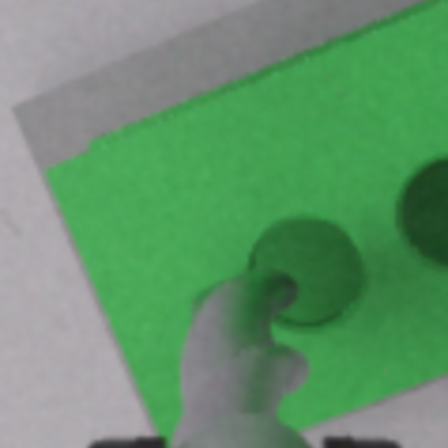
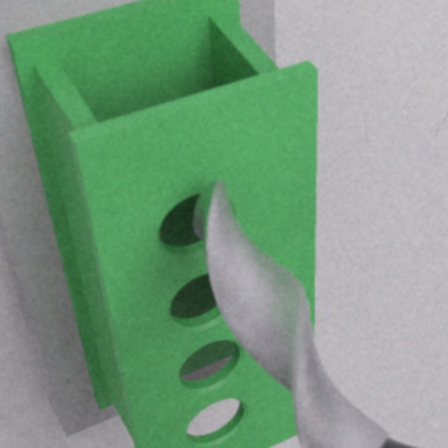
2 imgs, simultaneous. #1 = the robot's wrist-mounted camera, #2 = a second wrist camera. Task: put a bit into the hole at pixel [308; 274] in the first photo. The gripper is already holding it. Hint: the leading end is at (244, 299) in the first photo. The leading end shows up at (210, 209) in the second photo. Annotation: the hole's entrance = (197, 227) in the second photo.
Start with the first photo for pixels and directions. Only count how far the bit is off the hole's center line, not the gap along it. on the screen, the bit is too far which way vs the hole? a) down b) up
a
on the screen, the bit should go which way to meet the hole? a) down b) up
b
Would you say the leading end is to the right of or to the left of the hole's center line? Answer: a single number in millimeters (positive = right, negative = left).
-5.7
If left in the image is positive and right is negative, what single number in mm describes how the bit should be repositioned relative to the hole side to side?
-5.7 mm
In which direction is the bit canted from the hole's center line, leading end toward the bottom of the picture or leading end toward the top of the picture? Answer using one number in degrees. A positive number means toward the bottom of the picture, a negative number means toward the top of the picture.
-2
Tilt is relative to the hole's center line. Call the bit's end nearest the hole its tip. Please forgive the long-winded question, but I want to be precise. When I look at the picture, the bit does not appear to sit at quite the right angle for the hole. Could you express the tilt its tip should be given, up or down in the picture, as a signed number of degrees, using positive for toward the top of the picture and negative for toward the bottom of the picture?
-2°
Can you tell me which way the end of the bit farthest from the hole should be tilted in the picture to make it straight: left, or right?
Left
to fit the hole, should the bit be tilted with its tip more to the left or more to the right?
right
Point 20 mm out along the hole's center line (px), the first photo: (296, 320)
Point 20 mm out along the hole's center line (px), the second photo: (265, 323)
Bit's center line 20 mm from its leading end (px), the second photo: (273, 320)
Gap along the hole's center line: 3.7 mm
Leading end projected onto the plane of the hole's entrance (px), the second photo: (198, 193)
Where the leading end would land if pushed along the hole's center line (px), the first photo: (248, 291)
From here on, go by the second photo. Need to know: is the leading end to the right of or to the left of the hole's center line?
Right
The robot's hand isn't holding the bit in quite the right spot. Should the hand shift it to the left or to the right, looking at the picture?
It should shift it to the left.
